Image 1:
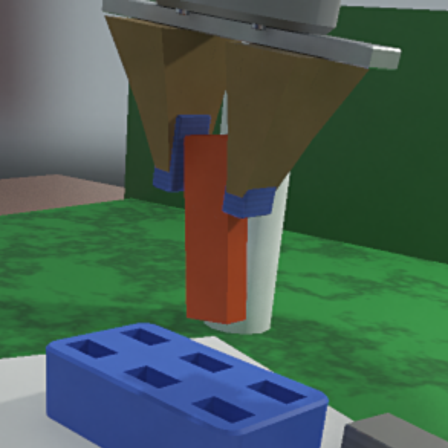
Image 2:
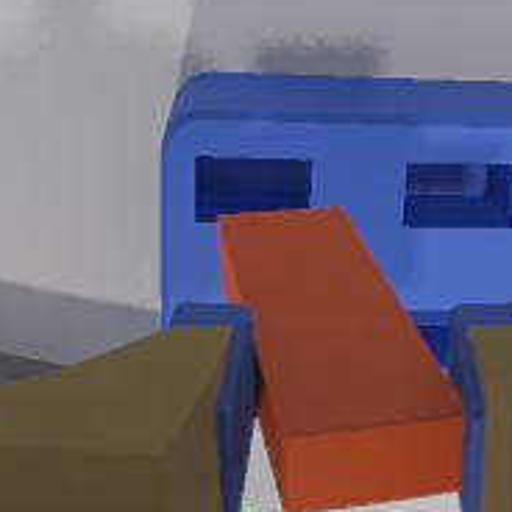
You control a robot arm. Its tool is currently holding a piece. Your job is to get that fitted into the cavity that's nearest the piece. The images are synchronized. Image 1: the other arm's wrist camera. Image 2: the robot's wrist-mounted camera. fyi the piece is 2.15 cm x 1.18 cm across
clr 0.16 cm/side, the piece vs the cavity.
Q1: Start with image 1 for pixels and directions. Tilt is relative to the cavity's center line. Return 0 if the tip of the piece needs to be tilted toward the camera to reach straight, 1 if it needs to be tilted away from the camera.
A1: 1
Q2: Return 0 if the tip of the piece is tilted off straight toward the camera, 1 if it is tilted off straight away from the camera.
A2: 0
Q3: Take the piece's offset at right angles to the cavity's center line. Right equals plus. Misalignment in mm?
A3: -6 mm
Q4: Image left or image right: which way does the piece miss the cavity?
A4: Image left
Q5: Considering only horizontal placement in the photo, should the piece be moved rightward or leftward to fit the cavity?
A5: It should be moved rightward.
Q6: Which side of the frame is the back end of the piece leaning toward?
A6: Left
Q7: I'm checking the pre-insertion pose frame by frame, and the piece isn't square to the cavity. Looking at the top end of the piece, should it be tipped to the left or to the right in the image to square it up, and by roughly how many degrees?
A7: To the right, about 5°
